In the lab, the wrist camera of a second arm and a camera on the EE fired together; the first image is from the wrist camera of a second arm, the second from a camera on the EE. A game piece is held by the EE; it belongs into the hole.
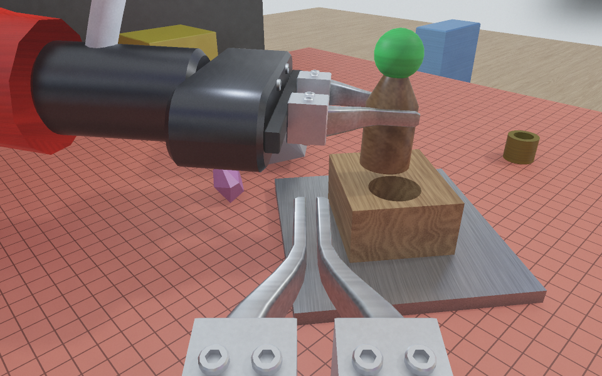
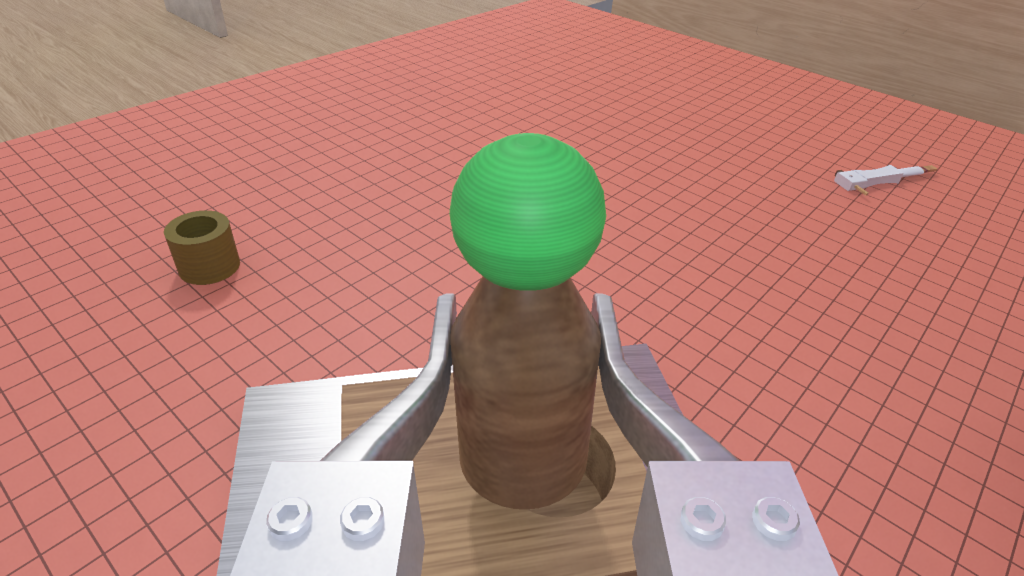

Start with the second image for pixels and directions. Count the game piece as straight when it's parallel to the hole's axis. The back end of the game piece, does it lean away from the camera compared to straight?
Yes

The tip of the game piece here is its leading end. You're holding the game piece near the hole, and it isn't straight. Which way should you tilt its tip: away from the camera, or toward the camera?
away

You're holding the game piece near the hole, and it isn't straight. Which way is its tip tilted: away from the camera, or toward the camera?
toward

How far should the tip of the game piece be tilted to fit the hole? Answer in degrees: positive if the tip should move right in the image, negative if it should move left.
-3°

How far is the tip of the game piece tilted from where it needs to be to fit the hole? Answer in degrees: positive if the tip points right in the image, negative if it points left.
+3°

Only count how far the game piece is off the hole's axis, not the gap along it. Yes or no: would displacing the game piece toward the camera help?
No

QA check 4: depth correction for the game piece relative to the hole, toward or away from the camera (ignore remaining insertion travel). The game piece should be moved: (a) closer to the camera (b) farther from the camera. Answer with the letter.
b

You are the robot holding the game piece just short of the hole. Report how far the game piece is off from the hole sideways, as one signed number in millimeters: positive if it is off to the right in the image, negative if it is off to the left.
-6 mm

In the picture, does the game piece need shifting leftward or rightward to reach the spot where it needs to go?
It needs shifting rightward.

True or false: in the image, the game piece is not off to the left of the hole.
False
